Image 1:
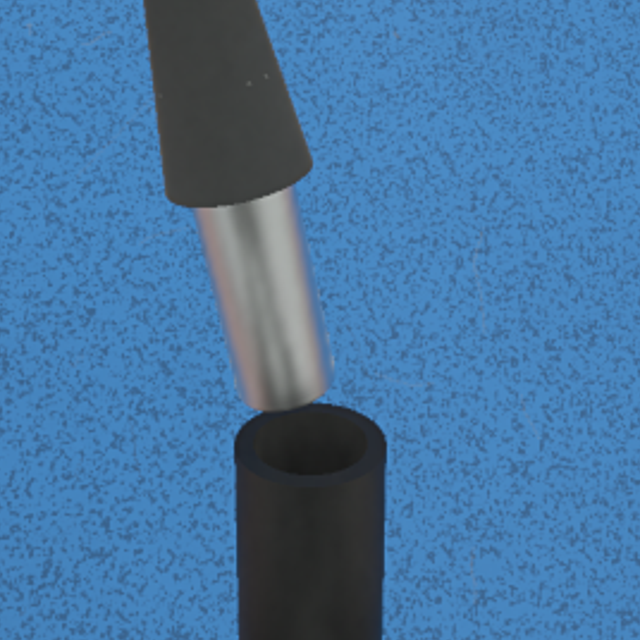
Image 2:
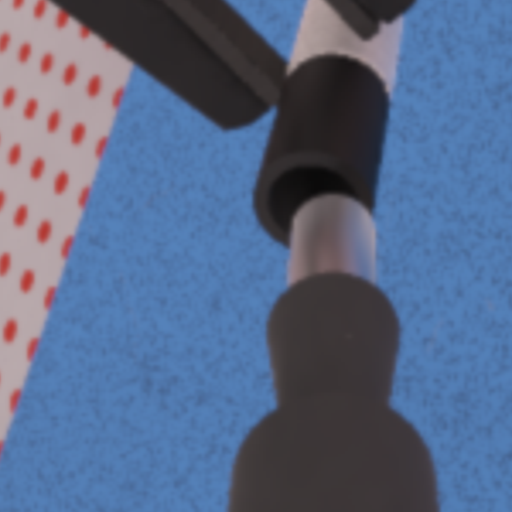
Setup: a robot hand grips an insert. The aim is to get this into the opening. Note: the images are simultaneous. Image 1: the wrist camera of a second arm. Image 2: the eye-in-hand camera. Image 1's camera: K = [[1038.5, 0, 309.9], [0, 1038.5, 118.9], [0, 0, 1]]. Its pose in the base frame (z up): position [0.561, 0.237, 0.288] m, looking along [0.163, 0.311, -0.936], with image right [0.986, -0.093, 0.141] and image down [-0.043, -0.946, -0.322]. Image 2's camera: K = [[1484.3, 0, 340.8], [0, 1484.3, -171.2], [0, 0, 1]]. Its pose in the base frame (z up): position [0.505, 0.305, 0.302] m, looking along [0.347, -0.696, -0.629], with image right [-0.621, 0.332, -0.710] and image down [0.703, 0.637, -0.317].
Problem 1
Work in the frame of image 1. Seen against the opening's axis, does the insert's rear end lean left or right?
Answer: Left
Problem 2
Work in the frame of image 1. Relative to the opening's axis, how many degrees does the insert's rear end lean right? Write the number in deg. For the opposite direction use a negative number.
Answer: -11
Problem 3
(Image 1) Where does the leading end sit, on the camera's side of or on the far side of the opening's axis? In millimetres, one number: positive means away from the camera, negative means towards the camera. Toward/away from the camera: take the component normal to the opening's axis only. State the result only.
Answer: 1
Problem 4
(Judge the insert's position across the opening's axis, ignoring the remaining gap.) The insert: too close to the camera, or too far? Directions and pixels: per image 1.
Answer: Too far
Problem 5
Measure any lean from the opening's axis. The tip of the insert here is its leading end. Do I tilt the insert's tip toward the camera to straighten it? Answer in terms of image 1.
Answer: Yes.
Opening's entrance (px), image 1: (310, 441)
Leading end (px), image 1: (287, 384)
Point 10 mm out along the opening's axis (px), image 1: (310, 304)
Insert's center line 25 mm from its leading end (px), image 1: (205, 28)
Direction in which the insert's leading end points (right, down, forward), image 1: [0.19, 0.94, 0.29]
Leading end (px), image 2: (332, 231)
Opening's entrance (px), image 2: (312, 204)
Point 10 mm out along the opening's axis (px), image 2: (295, 281)
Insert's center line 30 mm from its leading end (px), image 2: (333, 463)
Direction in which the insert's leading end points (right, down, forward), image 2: [-0.01, -0.21, 0.98]
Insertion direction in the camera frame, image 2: [0.11, -0.36, 0.93]
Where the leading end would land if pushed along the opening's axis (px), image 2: (337, 206)
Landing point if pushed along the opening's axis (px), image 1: (287, 430)
